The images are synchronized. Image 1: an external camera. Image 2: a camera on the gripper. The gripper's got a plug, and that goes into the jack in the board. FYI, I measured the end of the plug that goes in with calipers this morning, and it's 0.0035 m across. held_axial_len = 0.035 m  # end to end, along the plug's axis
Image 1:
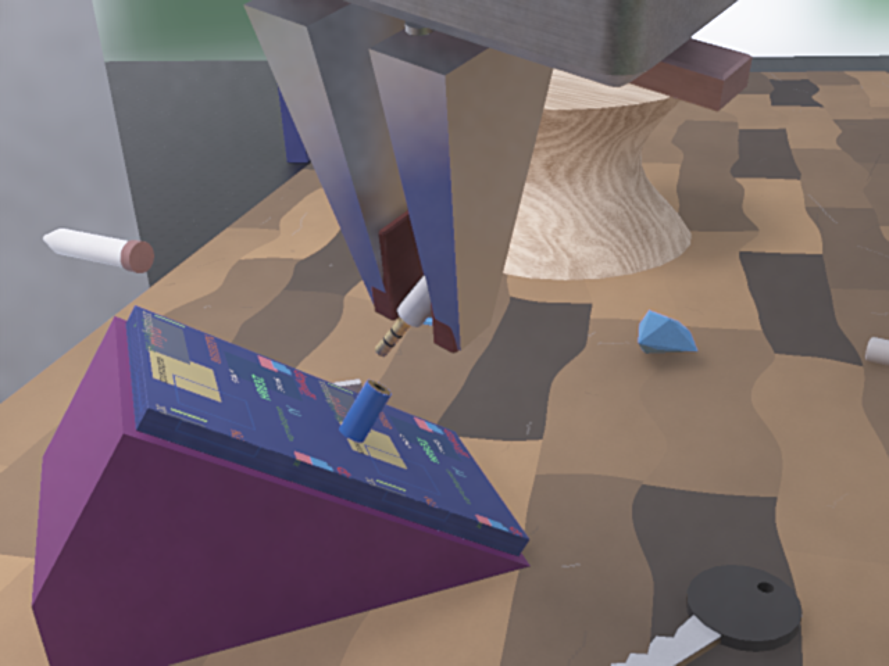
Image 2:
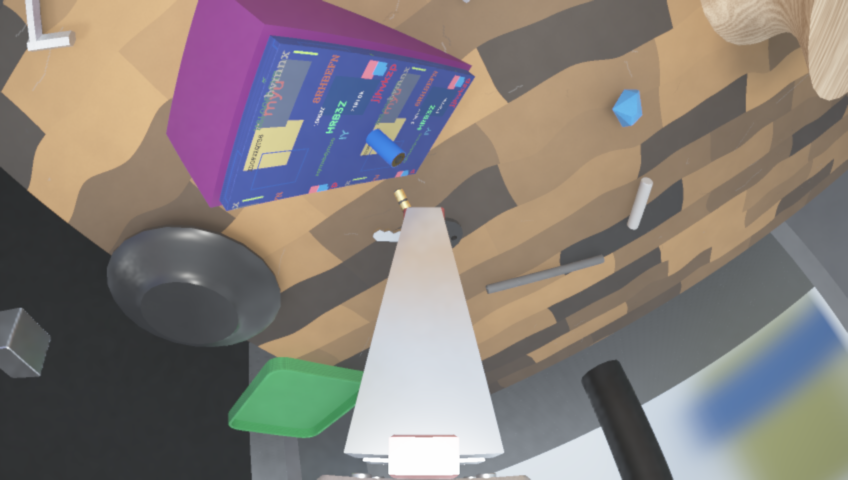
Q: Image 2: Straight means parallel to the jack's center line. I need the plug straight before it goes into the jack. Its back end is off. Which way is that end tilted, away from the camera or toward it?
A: Away from the camera.
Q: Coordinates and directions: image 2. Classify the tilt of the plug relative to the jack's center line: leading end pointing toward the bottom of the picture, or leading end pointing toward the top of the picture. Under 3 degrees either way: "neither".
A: up
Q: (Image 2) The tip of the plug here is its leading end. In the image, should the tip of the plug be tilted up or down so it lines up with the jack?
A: down
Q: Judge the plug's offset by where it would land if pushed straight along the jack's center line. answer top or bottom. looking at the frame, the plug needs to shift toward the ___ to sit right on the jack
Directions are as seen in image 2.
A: top
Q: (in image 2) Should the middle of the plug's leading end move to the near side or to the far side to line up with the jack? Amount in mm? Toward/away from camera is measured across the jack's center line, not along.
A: 4 mm to the far side
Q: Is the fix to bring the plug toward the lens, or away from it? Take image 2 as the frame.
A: Away from the lens, 4 mm.
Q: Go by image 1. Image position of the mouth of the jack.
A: (379, 387)
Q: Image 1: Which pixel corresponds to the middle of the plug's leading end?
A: (379, 353)
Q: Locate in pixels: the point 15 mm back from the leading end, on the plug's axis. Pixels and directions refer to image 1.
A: (412, 313)
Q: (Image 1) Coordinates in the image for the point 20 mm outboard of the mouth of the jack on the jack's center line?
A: (417, 322)
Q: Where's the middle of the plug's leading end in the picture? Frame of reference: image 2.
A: (397, 190)
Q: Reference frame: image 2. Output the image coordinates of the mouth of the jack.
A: (398, 159)
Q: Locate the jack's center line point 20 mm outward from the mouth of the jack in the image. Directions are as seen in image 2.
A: (434, 193)
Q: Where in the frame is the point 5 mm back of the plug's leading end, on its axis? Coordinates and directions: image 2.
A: (403, 202)
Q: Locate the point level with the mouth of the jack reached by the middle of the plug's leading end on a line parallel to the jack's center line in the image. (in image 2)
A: (379, 172)
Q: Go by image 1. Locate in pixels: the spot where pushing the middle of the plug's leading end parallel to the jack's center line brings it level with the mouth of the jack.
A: (359, 386)
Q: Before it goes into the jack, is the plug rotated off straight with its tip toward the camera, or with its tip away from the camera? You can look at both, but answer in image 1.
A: It's rotated with its tip away from the camera.
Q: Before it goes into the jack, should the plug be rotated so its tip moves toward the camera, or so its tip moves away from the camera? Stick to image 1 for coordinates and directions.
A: It should be rotated so its tip moves toward the camera.
